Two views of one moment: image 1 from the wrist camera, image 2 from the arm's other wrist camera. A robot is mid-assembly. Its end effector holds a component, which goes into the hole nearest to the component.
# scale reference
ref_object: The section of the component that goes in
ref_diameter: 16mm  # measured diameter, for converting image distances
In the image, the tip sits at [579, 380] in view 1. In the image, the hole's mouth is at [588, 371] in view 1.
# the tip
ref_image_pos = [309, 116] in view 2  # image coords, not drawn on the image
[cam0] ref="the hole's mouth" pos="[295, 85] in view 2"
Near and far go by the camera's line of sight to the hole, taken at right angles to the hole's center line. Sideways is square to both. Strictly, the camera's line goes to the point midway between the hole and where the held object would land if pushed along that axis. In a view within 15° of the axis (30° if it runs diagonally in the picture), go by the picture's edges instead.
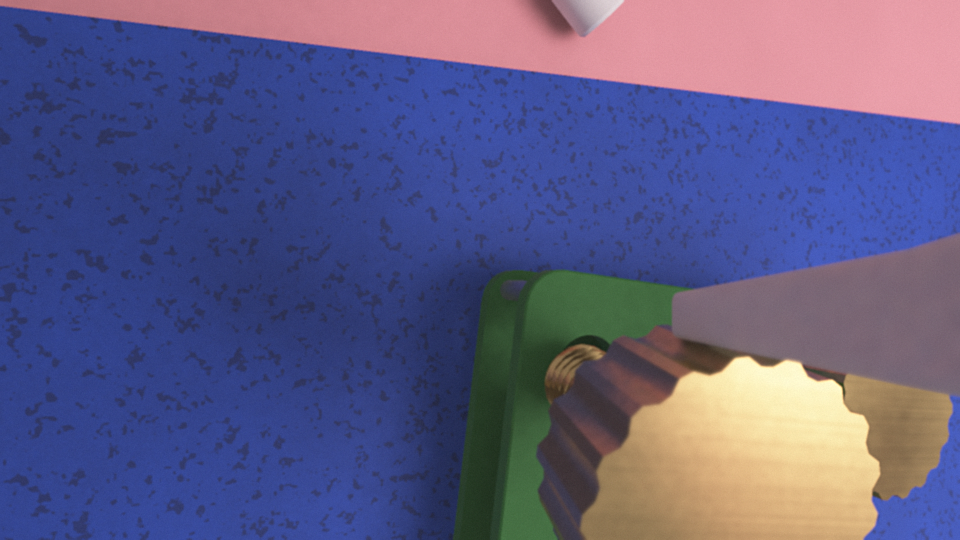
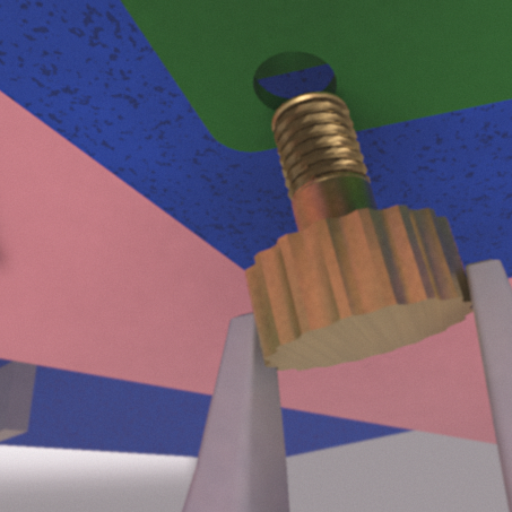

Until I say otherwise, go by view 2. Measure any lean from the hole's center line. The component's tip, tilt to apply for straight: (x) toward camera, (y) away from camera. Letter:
y
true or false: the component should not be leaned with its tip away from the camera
false
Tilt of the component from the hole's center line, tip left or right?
left
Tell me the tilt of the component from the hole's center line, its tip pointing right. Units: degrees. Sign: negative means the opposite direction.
-10
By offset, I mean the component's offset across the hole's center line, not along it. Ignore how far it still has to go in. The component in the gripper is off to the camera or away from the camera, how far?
Away from the camera, 4.2 mm.
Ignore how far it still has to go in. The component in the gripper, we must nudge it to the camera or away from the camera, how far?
To the camera, 4.2 mm.
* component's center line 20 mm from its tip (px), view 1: [625, 421]
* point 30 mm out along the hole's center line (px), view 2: [303, 217]
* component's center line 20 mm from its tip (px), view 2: [333, 204]
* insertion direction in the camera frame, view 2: [-0.09, -0.92, 0.38]
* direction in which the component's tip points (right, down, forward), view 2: [-0.26, -0.93, 0.26]
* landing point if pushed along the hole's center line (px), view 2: [308, 100]
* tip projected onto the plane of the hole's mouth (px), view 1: [569, 376]
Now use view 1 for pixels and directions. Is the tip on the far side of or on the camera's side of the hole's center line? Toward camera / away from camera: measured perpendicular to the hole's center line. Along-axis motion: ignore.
camera's side
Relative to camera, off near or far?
Near
